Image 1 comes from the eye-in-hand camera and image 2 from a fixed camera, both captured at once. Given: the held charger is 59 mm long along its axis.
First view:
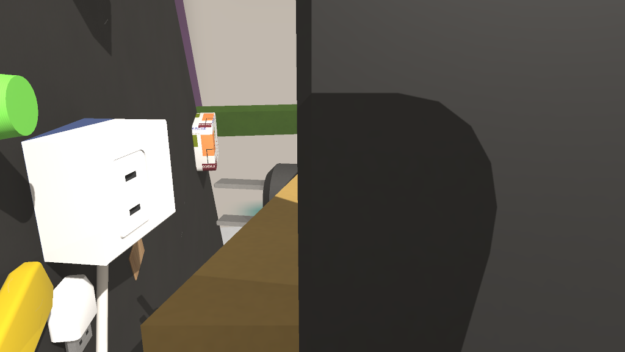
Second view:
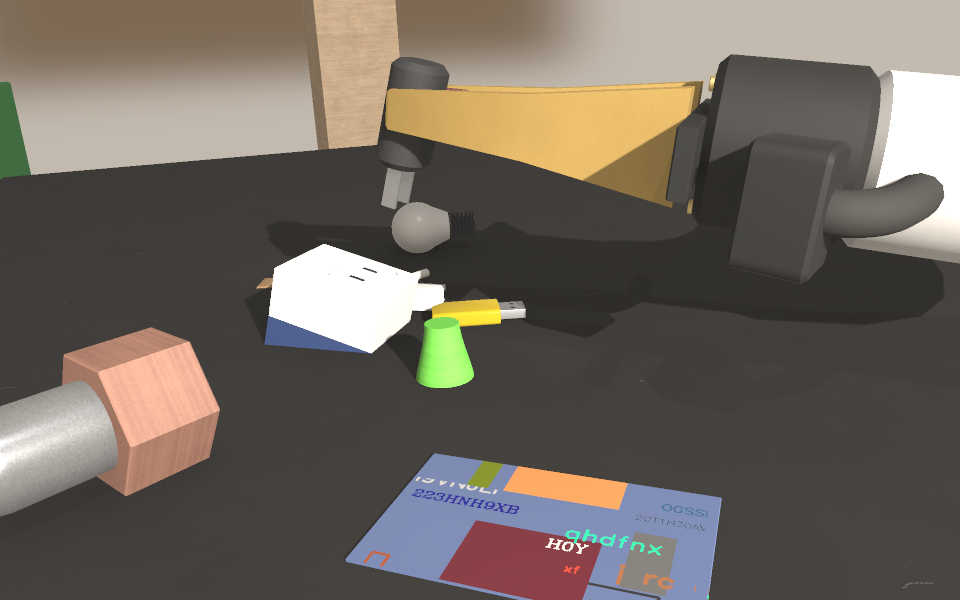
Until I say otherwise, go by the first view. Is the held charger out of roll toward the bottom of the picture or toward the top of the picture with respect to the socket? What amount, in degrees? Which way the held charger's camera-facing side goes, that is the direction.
Up, 1 degree
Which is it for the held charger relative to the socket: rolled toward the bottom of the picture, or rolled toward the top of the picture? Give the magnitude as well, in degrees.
Up, 1 degree
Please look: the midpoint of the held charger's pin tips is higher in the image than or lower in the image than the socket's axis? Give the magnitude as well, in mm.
Lower, 2 mm
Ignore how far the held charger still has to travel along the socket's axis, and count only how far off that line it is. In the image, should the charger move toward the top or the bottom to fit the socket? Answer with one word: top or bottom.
top
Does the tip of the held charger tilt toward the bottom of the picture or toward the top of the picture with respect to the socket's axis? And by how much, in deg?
0 degrees
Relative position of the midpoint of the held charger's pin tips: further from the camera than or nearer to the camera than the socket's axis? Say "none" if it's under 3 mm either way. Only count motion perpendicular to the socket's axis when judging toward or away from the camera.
Nearer
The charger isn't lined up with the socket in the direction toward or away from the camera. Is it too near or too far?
Too near
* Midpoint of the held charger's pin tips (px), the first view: [218, 201]
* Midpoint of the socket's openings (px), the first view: [132, 193]
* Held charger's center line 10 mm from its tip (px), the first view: [247, 202]
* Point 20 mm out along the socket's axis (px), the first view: [185, 195]
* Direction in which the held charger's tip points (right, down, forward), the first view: [-0.99, -0.04, 0.15]
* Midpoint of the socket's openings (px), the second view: [363, 274]
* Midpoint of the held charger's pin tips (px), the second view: [395, 204]
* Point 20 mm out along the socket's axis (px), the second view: [370, 232]
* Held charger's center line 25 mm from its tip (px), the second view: [405, 146]
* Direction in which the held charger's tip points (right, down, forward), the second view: [-0.22, 0.90, 0.37]
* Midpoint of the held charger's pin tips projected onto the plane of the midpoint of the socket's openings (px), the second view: [381, 281]
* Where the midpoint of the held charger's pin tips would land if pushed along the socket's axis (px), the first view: [117, 197]
